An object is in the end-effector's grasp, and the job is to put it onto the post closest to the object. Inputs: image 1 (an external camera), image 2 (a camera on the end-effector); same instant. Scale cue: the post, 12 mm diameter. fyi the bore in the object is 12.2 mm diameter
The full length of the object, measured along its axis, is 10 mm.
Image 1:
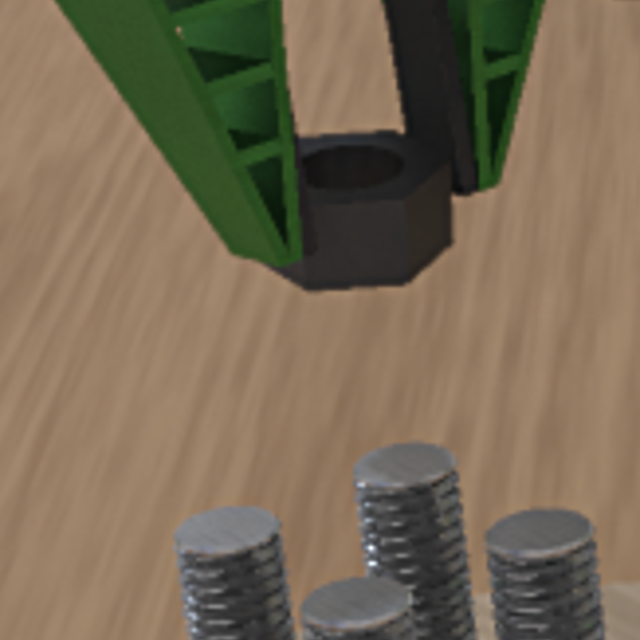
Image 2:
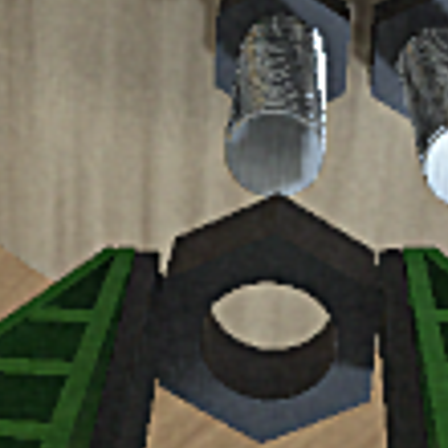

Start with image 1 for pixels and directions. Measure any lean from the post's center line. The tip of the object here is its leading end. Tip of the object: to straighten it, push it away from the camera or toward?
Toward
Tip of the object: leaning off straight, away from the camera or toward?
Away
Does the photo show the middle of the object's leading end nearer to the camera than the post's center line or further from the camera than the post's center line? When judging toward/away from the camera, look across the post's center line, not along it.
Further
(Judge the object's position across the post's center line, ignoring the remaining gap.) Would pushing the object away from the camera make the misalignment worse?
Yes
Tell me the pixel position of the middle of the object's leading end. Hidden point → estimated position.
[353, 252]
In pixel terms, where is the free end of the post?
[403, 462]
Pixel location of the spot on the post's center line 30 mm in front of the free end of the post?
[372, 207]
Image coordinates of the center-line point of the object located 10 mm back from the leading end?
[348, 168]
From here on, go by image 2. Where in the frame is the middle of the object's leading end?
[272, 294]
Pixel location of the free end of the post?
[274, 155]
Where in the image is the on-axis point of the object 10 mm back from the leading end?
[268, 342]
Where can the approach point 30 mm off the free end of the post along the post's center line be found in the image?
[264, 291]
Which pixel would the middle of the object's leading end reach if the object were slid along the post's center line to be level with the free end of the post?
[278, 187]
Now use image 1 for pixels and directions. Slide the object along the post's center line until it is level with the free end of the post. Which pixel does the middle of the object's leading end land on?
[378, 454]
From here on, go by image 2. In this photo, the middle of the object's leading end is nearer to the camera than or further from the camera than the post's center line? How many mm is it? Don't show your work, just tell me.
4 mm further
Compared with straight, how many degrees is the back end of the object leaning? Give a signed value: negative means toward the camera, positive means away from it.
-6°
